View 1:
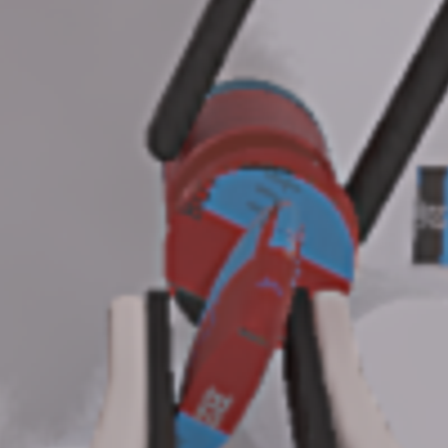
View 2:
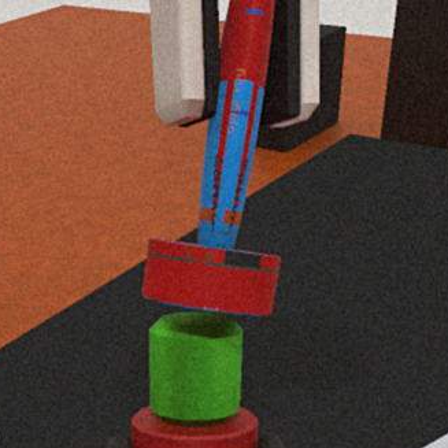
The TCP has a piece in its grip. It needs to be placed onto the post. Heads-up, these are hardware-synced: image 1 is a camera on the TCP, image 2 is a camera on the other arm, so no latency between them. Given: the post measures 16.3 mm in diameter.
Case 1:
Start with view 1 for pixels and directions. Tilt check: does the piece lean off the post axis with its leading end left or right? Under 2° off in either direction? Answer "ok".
Right

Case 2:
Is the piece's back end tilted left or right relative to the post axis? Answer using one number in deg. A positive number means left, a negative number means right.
+8.8

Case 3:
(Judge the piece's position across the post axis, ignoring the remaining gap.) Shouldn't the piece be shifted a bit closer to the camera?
No

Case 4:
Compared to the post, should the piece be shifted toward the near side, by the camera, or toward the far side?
Toward the far side, 4 mm.
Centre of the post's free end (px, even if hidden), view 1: (263, 257)
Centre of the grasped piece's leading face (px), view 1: (265, 236)
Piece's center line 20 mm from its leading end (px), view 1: (248, 294)
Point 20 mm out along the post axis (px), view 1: (275, 315)
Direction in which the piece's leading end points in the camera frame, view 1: [0.15, -0.35, 0.92]
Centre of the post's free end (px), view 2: (196, 318)
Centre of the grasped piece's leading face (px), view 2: (206, 305)
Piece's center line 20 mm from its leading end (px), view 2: (225, 178)
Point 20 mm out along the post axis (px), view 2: (197, 194)
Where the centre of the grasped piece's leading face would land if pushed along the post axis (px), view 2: (206, 321)
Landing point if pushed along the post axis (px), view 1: (263, 229)

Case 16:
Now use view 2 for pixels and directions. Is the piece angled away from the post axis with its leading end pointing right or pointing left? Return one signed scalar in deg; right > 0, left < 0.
-7.6
